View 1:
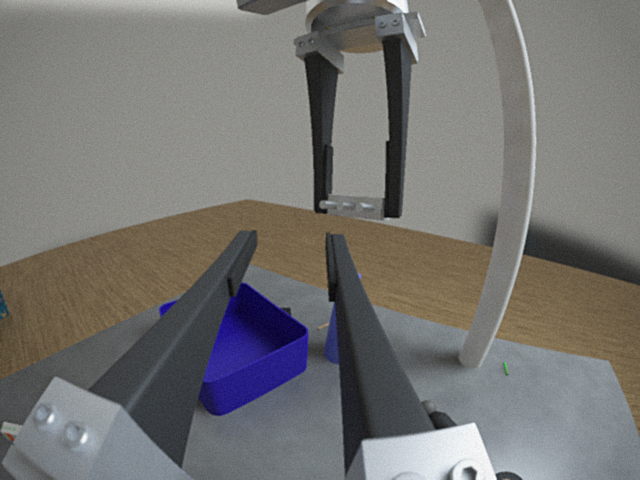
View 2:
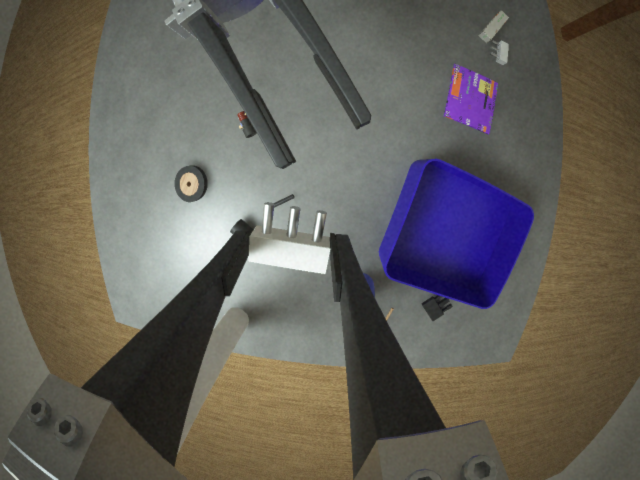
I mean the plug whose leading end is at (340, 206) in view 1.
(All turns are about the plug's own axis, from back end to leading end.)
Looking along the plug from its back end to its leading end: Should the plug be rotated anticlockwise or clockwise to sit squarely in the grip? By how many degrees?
2 deg clockwise
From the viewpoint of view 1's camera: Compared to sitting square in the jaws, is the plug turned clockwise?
Yes
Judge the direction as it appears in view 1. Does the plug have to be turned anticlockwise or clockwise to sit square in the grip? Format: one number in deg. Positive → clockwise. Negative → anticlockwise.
-2
